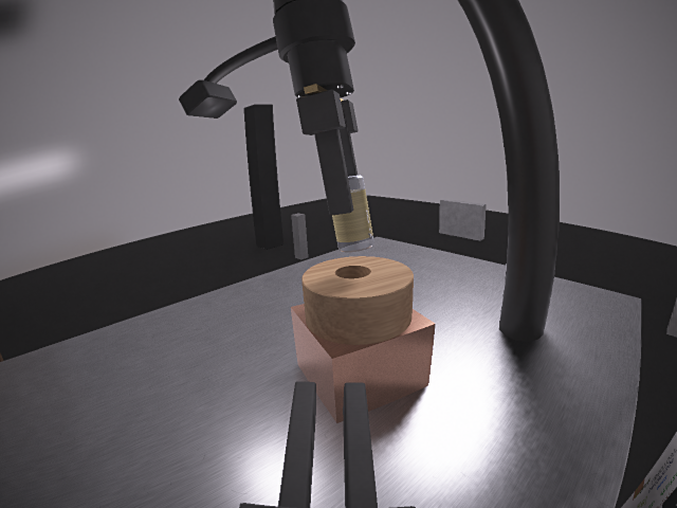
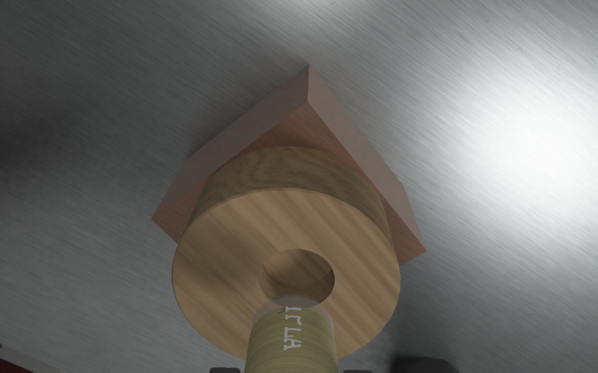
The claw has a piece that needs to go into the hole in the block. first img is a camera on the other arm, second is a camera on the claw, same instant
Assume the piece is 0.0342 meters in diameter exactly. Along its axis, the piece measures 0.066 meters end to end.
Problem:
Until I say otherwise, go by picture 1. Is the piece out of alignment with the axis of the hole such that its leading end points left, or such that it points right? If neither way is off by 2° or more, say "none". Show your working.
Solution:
Leading end at x=356, y=247
30 mm back along its center line: x=351, y=216
If it were straight, that would be at x=355, y=216
The difference has a component of 4.2 px left
At about 1.08 px/mm, that's 4.2 / 1.08 = 3.9 mm
Its tail end leans asin(3.9 / 30) = 7° that way, so its leading end points right
So: right

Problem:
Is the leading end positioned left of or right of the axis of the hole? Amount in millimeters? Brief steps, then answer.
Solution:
Leading end at x=356, y=247, hole at x=352, y=271
Gap along the axis ≈ 25.1 mm
Pushed straight in, it lands at x=357, y=272
Its miss has a component of 4.4 px right
Scale that way ≈ 1.03 px/mm
Offset = 4.4 / 1.03 = 4.3 mm
So: right, 4.3 mm

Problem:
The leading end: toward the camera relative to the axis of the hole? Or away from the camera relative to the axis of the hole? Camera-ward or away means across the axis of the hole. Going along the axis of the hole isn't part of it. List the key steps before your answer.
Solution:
Picture 1: leading end at x=356, y=247, hole at x=352, y=271
Picture 2: leading end at x=292, y=327, hole at x=296, y=280
Let g be the gap along the axis, d the offset away from picture 1's camera, and s the offset to the right in picture 1
s ≈ 4.3 mm
In picture 1 it looks 22.8 mm out along the axis: 0.93 g + 0.36 d = 22.8
In picture 2 it looks -0.6 mm across the axis (right is positive): 0.97 d + 0.23 s = -0.6
Solving: g = 25.2 mm, d = -1.6 mm
So: toward

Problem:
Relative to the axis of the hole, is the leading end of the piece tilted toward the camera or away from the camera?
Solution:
toward
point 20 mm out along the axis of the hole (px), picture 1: x=352, y=252
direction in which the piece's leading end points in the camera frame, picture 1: [0.18, 0.95, 0.25]
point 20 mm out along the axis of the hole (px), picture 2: x=294, y=310
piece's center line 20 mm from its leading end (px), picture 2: x=291, y=360
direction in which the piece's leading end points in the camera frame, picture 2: [0.00, -0.34, 0.94]
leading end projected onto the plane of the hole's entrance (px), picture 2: x=294, y=287

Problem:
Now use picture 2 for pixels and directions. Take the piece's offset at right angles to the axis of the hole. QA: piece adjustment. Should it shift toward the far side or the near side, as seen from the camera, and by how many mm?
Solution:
Near side, 4.6 mm

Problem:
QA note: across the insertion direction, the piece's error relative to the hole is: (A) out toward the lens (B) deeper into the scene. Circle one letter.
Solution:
B

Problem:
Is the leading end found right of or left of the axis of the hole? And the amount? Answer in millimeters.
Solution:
left, 0.6 mm

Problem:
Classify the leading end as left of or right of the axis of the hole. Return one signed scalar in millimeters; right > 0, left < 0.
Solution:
-0.6
